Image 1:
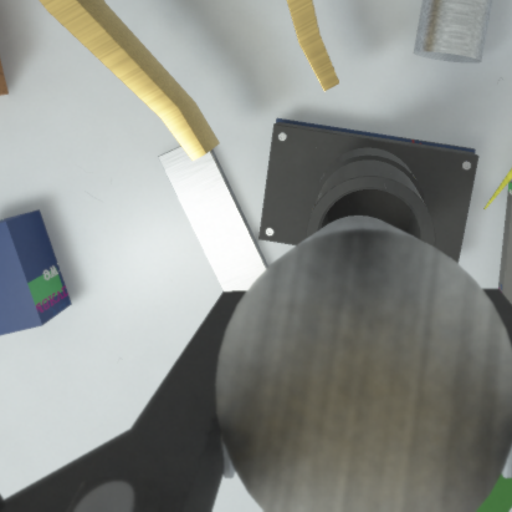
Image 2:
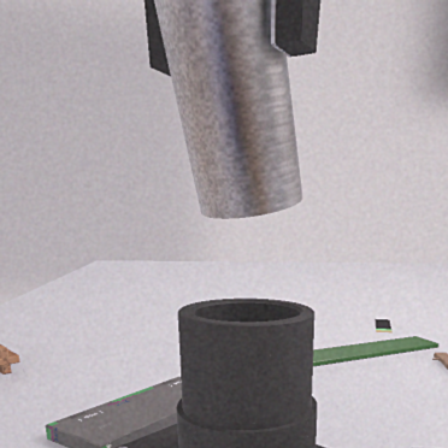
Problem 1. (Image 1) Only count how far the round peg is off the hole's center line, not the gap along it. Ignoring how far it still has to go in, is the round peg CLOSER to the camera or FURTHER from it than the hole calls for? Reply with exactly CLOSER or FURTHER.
CLOSER

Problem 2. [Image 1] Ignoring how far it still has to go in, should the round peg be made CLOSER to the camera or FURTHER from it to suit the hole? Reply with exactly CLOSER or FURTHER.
FURTHER

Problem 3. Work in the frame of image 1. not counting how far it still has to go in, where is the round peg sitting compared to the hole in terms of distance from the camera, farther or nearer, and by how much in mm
nearer, 3 mm

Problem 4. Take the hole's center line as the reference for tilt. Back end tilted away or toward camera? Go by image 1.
toward

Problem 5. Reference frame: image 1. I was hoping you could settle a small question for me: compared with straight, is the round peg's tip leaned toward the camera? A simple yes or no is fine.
No

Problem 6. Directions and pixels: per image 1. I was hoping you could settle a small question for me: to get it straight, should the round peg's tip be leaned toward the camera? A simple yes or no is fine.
Yes

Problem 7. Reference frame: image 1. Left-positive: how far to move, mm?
-4 mm
